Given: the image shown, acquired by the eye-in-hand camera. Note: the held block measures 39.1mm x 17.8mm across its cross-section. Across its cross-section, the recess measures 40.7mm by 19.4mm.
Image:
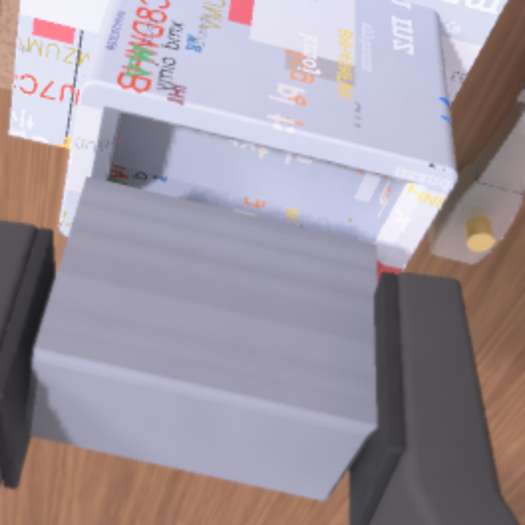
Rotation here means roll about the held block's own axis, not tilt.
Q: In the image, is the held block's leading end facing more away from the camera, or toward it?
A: away
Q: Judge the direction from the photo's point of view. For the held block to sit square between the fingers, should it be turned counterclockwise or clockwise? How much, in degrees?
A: counterclockwise, 8°
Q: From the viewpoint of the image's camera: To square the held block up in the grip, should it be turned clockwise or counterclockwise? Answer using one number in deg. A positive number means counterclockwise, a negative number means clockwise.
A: 8
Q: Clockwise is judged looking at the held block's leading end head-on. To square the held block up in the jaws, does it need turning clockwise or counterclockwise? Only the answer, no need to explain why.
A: clockwise
